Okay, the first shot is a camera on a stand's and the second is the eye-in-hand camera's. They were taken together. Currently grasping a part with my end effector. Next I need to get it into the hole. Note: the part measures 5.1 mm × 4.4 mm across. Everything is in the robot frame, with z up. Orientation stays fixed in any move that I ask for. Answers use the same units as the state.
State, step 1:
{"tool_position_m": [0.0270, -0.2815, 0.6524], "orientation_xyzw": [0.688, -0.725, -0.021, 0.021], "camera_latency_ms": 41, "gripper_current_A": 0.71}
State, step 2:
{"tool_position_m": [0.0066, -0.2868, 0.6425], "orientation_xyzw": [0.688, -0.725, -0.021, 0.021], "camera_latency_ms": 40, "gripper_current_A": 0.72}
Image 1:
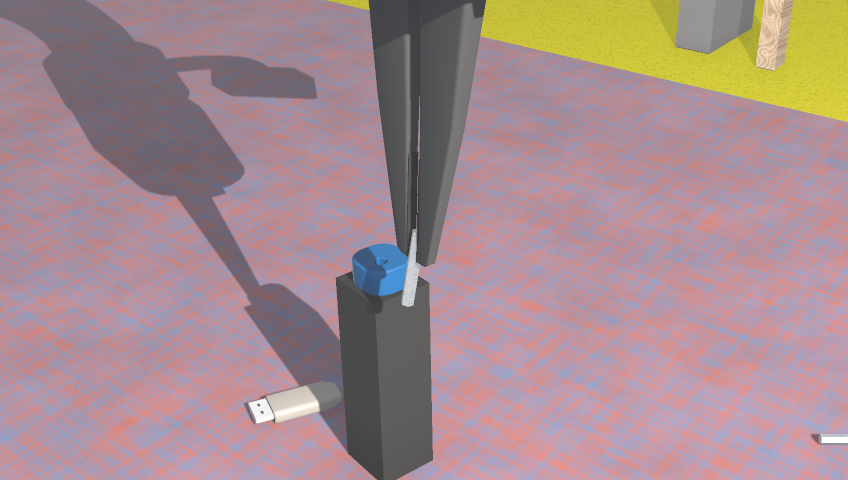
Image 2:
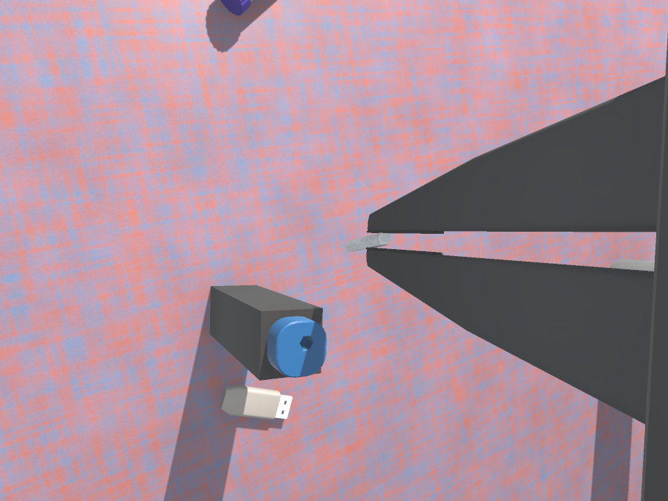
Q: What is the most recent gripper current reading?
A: 0.72 A
